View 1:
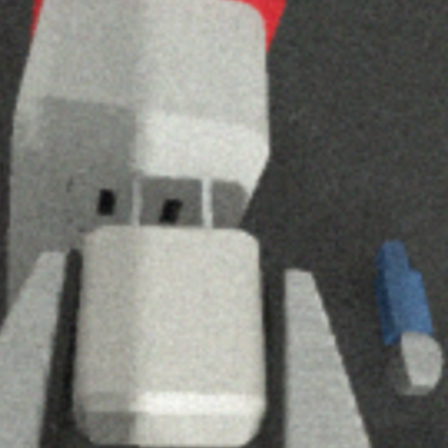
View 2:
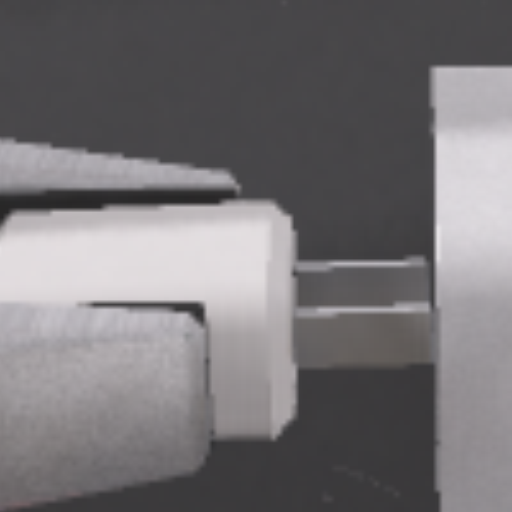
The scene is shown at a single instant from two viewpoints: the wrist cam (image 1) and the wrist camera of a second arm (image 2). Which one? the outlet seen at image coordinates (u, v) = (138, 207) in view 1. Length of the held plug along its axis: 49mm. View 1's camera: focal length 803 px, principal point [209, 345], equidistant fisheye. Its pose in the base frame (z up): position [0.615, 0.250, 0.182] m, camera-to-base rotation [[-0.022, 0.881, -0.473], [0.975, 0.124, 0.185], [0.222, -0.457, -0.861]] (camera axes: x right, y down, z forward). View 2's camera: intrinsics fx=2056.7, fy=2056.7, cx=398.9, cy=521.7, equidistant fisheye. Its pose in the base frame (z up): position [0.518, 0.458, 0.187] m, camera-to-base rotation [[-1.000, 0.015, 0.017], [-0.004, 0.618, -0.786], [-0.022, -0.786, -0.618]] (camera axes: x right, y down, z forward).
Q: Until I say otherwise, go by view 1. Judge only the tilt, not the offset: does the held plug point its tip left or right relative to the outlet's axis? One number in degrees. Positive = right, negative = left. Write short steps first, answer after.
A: Tip at [171, 184]
30 mm back along its center line: [169, 323]
If it were straight, that would be at [163, 322]
The difference has a component of 6.6 px right
At about 5.97 px/mm, that's 6.6 / 5.97 = 1.1 mm
Its back end leans asin(1.1 / 30) = 2° that way, so its tip points left
Final answer: -2

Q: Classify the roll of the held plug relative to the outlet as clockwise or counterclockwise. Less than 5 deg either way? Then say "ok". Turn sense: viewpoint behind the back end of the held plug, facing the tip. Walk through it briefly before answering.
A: Across its tip, its midline runs from [133, 183] to [209, 185]
Matched to the outlet, that would run from [134, 179] to [208, 188]
So it's rolled about 8° counterclockwise
Final answer: Counterclockwise

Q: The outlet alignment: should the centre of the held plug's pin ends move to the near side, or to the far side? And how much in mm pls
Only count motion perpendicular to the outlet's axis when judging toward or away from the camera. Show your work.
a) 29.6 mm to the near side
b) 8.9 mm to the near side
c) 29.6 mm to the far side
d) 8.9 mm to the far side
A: View 1: tip at [171, 184], outlet at [138, 207]
View 2: tip at [431, 310], outlet at [437, 357]
Let g be the gap along the axis, d the offset away from view 1's camera, and s the offset to the right in view 1
s ≈ 6.0 mm
In view 1 it looks -4.9 mm out along the axis: 0.79 g + 0.61 d - 0.01 s = -4.9
In view 2 it looks -5.2 mm across the axis (down is positive): 0.89 d + 0.45 s = -5.2
Solving: g = 0.7 mm, d = -8.9 mm
Final answer: d
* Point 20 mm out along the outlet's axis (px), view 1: [131, 293]
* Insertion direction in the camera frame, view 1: [0.02, -0.88, 0.47]
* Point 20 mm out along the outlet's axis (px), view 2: [263, 360]
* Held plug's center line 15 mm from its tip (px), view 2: [294, 314]
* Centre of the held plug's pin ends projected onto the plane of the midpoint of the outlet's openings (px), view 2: [437, 310]
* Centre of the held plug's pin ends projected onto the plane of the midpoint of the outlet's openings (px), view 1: [171, 181]

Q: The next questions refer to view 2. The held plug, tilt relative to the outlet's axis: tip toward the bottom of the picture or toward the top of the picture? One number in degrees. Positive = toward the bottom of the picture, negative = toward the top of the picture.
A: -1
